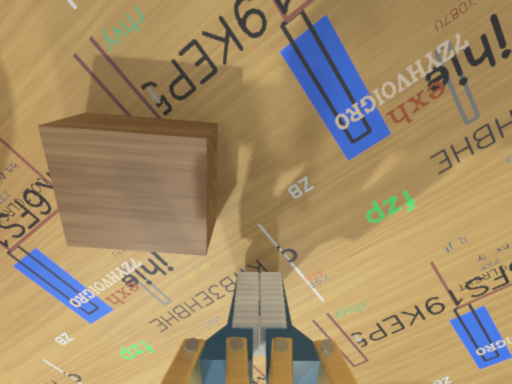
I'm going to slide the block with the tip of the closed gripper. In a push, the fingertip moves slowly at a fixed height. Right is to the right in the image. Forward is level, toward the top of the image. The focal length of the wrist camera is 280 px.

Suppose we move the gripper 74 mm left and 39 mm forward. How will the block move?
It slides, and turns clockwise by about 15° (seen from above).
